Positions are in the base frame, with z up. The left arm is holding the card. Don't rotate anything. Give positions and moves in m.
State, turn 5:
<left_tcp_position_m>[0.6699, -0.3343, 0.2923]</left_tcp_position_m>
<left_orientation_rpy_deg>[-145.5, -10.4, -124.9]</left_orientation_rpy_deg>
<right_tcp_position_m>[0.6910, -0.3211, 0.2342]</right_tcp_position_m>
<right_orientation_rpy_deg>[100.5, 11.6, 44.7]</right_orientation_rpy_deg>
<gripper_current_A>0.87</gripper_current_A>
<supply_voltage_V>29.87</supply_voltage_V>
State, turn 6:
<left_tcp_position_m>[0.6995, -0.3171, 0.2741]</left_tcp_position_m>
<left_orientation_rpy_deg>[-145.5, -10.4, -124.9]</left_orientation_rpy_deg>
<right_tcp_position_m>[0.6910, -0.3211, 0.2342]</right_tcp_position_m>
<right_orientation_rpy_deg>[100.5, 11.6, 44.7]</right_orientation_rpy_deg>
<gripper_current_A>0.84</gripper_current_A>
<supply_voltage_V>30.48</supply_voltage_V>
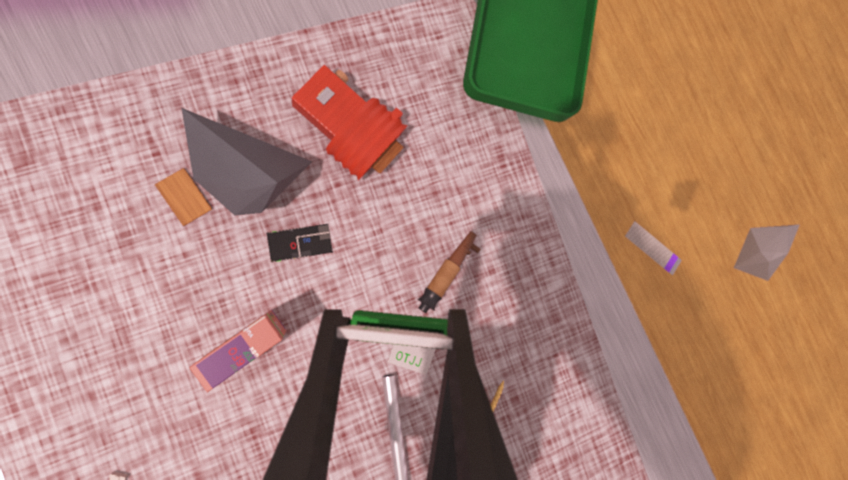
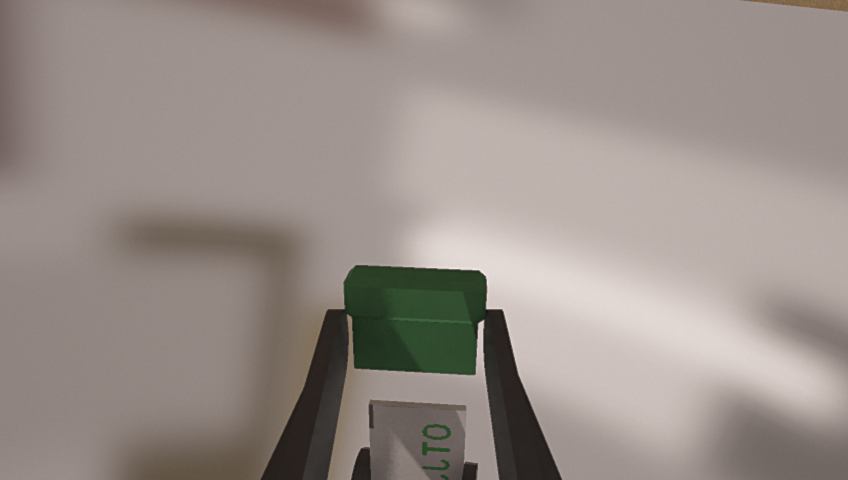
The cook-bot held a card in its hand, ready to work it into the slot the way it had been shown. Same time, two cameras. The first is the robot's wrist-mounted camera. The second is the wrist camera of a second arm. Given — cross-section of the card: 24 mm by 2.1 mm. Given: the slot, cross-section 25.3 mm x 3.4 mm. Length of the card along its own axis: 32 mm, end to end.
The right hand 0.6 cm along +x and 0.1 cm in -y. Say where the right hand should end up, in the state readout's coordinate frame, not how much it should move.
[0.6970, -0.3221, 0.2342]
